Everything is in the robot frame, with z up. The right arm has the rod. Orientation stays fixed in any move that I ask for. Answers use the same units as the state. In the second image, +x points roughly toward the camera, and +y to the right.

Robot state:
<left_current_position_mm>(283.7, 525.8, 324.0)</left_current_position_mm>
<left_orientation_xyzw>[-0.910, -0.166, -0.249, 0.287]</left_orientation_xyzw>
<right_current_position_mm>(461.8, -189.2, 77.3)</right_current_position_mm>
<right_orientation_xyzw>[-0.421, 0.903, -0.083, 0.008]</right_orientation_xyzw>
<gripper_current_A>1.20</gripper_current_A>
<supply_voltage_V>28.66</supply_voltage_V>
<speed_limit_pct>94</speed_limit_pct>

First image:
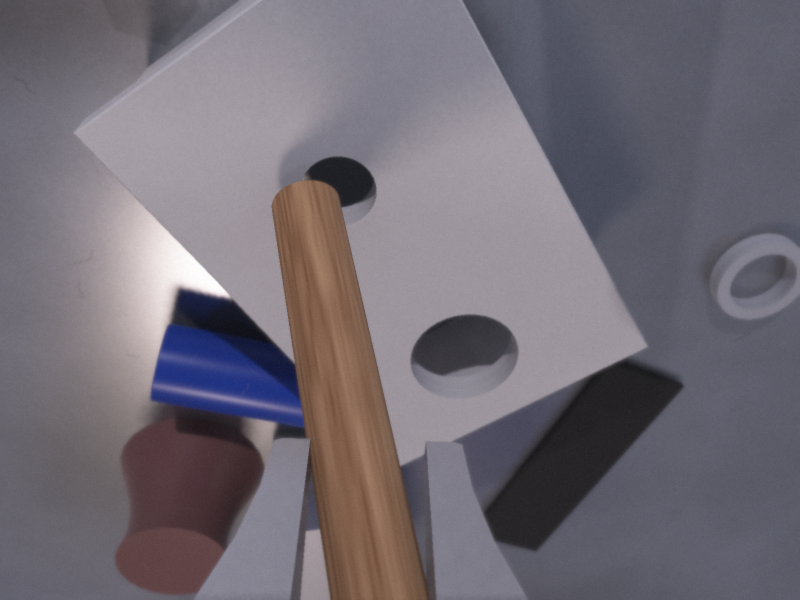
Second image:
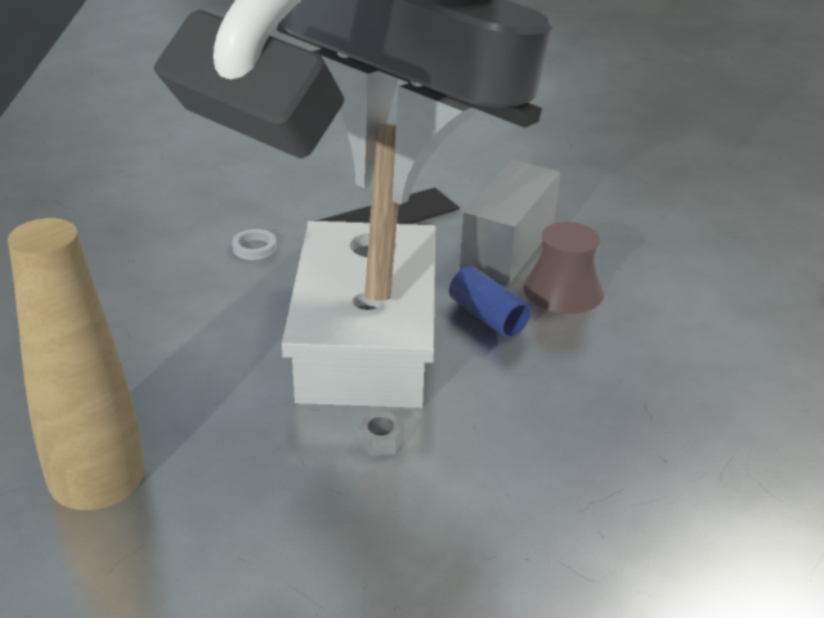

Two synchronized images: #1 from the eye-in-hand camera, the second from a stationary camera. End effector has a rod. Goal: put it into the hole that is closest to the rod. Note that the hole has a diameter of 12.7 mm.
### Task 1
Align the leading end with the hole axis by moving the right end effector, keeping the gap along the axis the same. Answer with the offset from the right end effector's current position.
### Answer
(-3.1, -4.2, 0.0)
